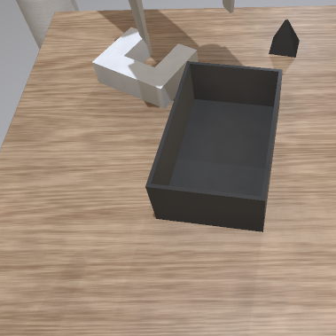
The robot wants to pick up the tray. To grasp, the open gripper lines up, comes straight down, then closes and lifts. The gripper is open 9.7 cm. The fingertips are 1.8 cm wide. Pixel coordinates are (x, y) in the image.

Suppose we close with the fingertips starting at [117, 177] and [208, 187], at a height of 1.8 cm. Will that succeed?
Yes.
